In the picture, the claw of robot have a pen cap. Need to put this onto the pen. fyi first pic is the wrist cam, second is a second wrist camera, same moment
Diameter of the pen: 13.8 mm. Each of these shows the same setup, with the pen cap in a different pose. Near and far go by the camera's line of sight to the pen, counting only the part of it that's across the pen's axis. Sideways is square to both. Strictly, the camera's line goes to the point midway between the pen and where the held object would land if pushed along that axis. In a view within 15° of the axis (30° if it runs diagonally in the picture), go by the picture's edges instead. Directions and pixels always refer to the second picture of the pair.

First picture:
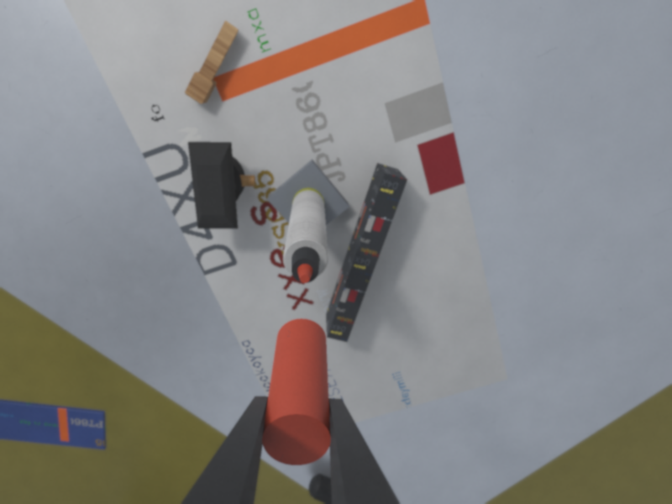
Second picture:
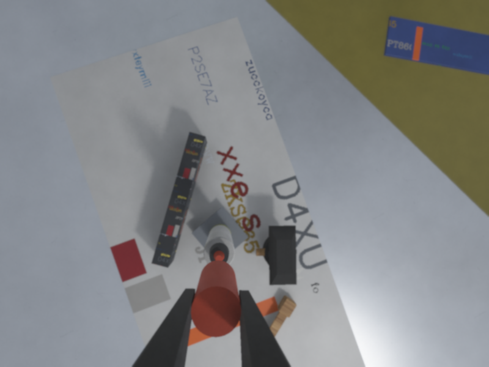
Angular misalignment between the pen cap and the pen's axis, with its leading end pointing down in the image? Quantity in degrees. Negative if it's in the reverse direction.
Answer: 0
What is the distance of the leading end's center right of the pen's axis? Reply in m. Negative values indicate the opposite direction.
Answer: 0.0000
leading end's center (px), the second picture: (217,278)
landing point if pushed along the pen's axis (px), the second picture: (218,258)
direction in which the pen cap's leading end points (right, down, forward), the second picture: [-0.06, 0.04, 1.00]

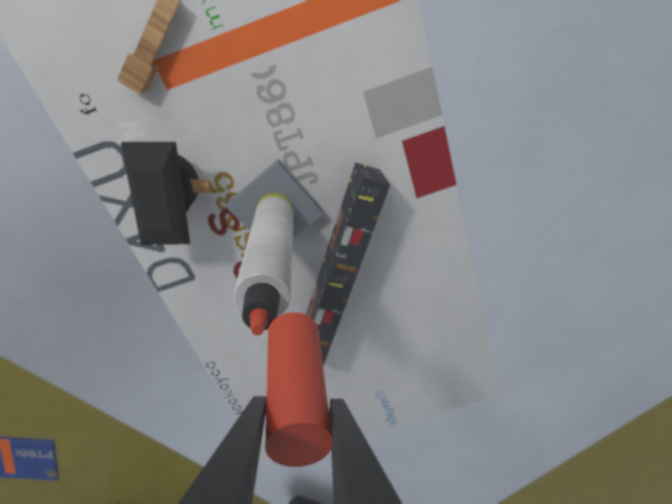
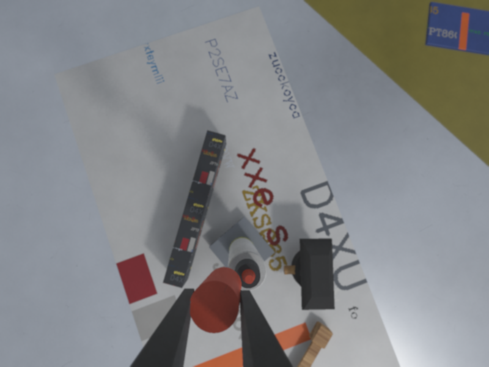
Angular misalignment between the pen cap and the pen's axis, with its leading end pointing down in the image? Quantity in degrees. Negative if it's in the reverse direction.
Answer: +4
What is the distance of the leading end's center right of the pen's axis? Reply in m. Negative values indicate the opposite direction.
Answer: -0.0122
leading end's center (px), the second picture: (223,285)
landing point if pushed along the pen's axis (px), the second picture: (224,283)
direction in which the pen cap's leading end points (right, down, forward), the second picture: [0.03, 0.16, 0.99]

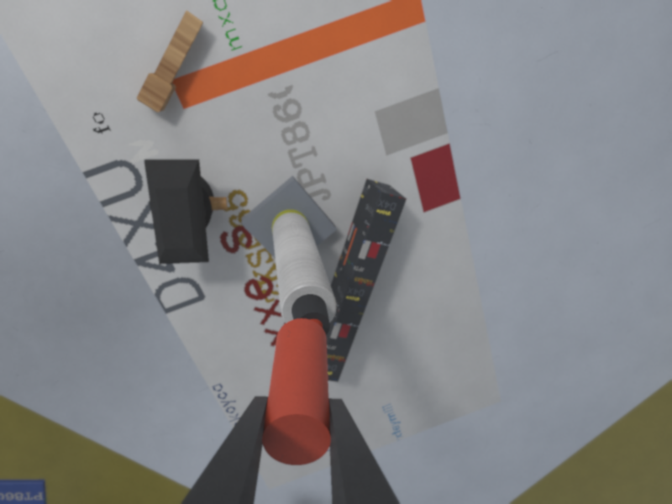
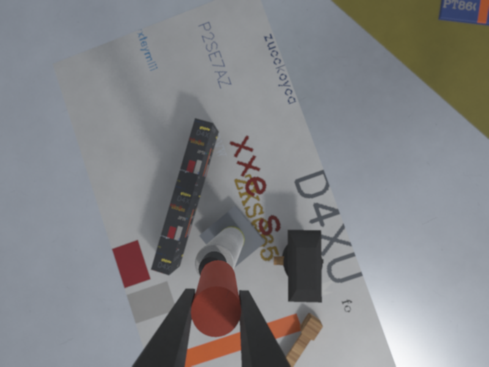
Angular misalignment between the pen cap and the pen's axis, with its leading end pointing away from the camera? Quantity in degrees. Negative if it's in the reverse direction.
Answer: +4
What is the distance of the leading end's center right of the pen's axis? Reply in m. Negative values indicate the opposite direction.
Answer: +0.0052
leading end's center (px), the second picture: (217,278)
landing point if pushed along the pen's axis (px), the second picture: (218,277)
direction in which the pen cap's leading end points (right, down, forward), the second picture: [-0.06, 0.04, 1.00]

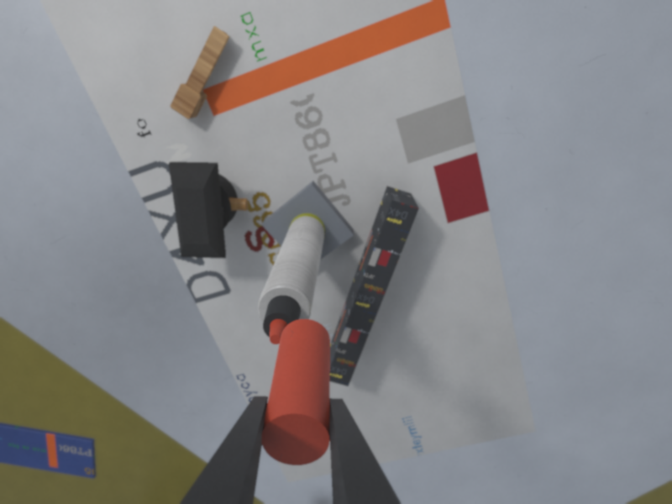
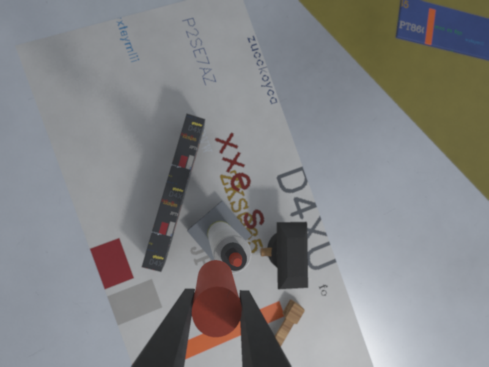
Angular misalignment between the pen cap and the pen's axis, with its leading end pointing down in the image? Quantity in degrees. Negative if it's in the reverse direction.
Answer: 0
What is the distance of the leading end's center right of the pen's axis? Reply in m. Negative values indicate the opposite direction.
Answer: -0.0115
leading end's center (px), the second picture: (215,277)
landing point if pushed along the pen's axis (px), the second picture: (214,273)
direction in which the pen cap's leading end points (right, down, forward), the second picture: [-0.09, 0.04, 1.00]

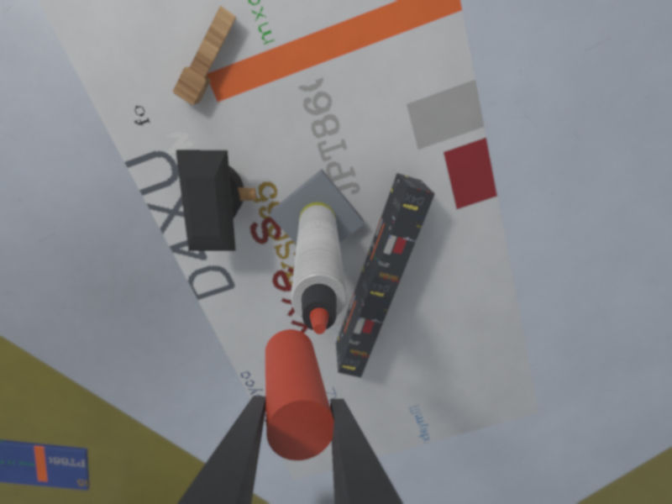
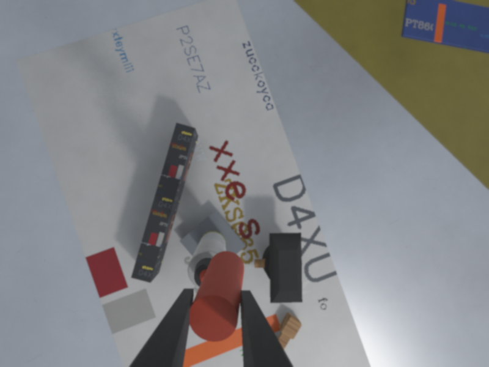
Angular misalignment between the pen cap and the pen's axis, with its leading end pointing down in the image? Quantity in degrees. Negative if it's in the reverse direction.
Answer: -10
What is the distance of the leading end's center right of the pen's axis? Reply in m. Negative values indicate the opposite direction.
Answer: +0.0102
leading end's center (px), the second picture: (226,267)
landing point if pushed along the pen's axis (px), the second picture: (226,266)
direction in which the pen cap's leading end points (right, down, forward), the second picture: [0.07, -0.13, 0.99]

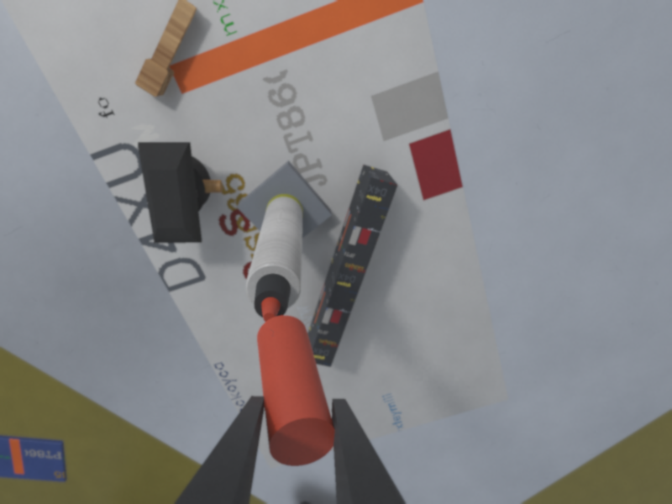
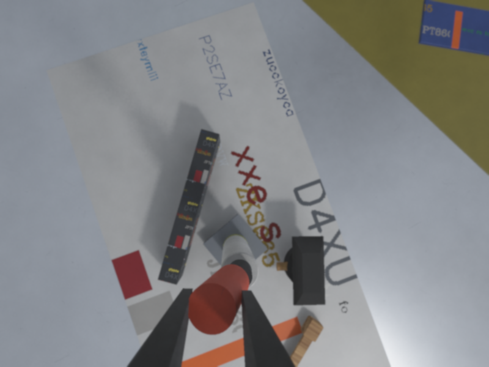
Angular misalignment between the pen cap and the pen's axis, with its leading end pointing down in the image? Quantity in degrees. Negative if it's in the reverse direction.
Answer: +3
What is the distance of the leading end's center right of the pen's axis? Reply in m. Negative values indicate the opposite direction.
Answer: -0.0049
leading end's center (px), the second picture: (231,282)
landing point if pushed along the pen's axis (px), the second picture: (231,277)
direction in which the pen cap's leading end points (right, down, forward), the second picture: [0.13, 0.11, 0.99]
